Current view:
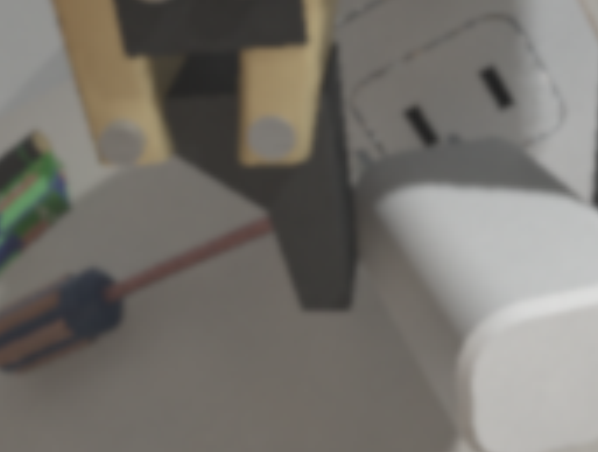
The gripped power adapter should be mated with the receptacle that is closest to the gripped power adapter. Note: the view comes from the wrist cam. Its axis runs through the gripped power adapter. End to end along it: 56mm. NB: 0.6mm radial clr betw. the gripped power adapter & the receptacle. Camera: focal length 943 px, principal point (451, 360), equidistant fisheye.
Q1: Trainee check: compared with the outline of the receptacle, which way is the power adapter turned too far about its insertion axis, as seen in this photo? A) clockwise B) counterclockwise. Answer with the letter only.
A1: A
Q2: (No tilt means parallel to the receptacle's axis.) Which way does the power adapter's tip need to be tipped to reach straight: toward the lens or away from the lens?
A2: Toward the lens, by 8°.
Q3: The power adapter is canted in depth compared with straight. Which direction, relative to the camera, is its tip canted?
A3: Away from the camera
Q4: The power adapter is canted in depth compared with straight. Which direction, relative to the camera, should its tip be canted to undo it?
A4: Toward the camera
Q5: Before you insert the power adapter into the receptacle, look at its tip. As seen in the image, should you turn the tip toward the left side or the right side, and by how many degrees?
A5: The right side, 15 degrees
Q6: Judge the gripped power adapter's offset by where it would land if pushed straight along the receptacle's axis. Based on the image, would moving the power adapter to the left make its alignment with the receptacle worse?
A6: Yes
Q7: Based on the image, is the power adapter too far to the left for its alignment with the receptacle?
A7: Yes
